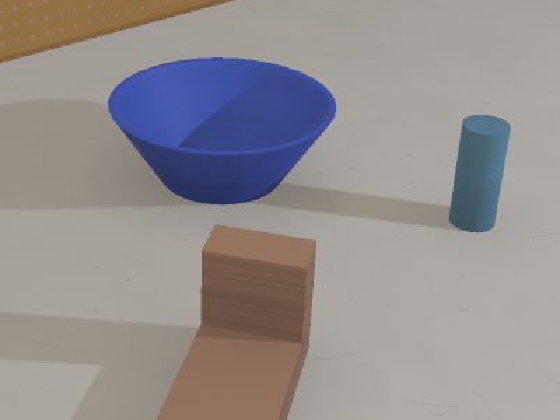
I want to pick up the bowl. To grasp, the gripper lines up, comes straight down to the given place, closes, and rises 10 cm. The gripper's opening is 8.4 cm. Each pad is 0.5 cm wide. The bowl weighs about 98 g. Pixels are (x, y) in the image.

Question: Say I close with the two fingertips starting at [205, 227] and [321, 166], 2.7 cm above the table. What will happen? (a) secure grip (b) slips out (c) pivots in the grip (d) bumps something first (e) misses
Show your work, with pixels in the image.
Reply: Way in: a finger hits the bowl at [319, 131].
Answer: d
